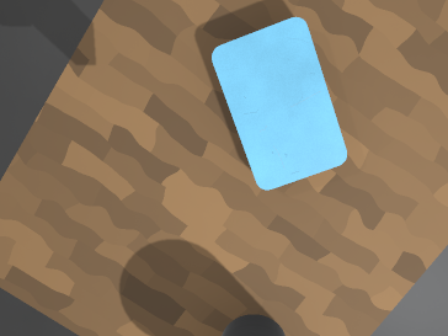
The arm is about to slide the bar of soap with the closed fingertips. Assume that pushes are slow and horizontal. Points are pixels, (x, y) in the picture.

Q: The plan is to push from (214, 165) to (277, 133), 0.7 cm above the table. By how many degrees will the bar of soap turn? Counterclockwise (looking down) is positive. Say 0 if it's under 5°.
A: 15
